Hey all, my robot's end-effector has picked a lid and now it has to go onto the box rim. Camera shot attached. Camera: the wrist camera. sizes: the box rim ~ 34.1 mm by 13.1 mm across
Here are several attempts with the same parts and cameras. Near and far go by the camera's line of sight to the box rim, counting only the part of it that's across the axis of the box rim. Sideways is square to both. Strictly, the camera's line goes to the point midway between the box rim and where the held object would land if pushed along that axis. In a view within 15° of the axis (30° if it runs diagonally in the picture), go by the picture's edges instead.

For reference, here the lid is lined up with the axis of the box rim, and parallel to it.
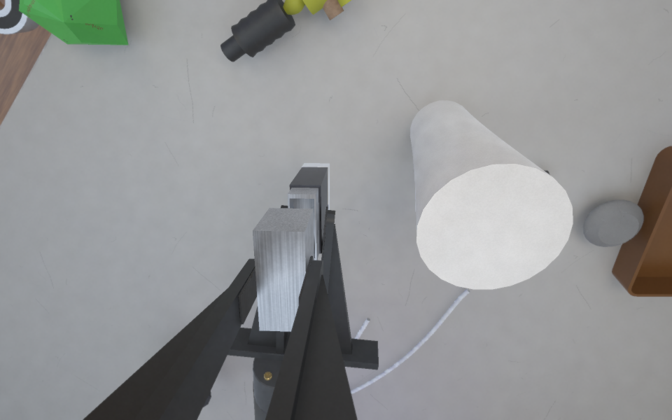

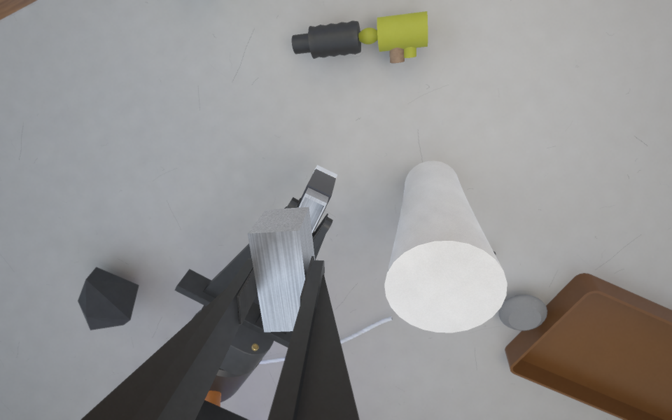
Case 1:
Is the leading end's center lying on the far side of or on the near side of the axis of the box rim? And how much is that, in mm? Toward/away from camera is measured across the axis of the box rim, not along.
10.7 mm to the near side

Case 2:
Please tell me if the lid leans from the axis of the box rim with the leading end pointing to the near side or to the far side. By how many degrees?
1° to the near side

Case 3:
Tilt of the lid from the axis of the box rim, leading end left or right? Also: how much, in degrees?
0°

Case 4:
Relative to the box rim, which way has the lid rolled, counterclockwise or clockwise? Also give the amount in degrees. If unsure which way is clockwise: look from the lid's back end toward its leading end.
30° counterclockwise

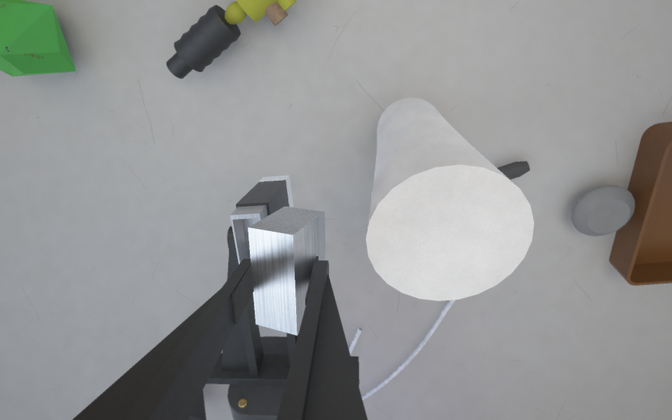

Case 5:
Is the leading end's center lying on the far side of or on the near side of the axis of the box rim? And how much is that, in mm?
16.7 mm to the near side

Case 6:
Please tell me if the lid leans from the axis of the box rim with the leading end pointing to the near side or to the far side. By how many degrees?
10° to the near side

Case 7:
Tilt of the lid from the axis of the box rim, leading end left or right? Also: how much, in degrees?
17° right

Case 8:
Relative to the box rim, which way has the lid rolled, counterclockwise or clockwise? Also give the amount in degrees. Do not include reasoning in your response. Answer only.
5° clockwise

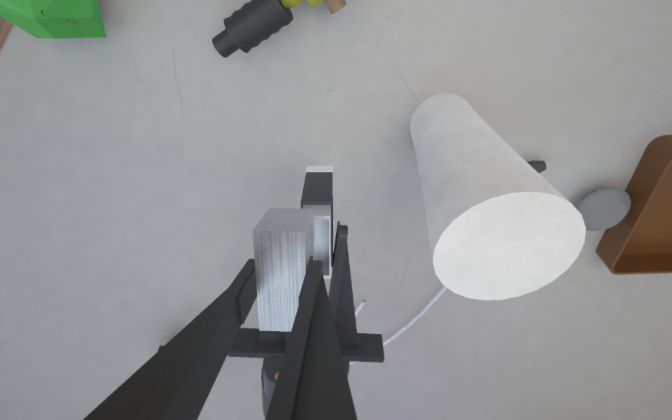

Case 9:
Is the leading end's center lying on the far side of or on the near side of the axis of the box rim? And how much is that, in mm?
9.3 mm to the near side

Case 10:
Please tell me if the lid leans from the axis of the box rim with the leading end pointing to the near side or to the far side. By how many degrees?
6° to the far side

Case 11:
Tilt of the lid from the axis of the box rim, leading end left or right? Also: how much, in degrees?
5° right

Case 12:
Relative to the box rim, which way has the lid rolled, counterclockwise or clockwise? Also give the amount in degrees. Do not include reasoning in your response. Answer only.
0°

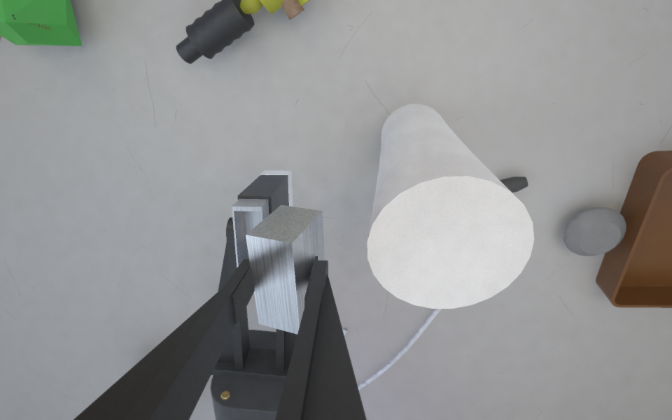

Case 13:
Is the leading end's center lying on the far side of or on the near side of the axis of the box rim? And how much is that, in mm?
15.3 mm to the near side

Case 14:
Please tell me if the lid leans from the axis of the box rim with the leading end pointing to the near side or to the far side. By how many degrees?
16° to the near side

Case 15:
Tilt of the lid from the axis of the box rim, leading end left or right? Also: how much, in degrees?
12° right

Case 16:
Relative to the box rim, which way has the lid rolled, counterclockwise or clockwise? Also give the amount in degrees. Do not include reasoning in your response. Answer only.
0°

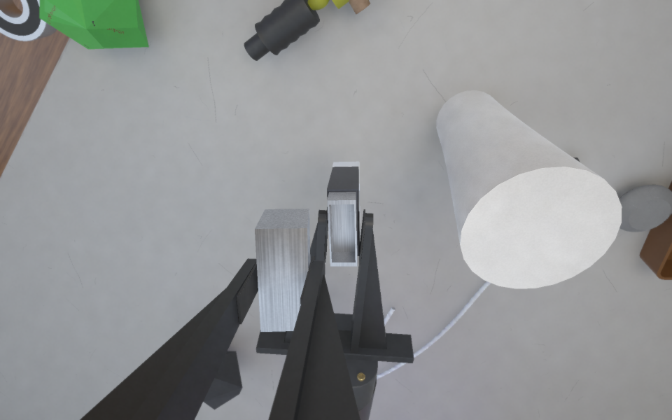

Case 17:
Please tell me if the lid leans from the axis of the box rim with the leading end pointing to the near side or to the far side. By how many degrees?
7° to the far side

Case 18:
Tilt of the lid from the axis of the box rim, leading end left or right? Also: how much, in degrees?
4° left

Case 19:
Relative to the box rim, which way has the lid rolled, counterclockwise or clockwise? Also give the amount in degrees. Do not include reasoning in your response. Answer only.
2° clockwise

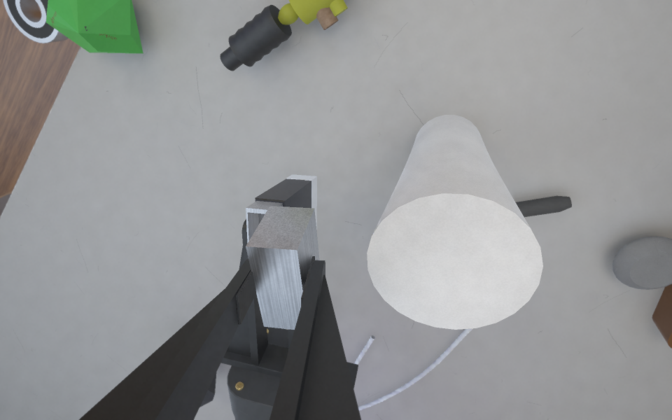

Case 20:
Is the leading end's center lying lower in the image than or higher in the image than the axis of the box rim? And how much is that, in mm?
8.0 mm higher

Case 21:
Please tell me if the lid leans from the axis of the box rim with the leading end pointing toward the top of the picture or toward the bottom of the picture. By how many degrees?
16° up

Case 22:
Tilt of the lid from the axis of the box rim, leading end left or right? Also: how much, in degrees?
2° left

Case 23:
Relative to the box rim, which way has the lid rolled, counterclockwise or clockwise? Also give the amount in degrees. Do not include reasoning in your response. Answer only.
1° counterclockwise

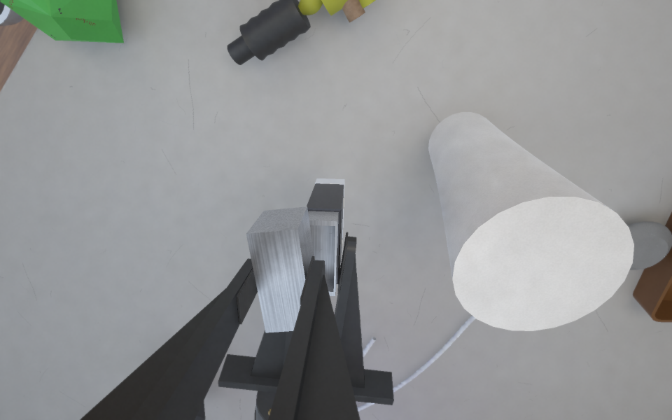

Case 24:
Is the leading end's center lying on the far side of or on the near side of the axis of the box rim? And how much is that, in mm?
1.4 mm to the near side

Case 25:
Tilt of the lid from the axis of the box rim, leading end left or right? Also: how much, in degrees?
1° right

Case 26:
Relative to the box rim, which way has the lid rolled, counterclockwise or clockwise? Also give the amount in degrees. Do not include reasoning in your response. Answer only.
8° counterclockwise
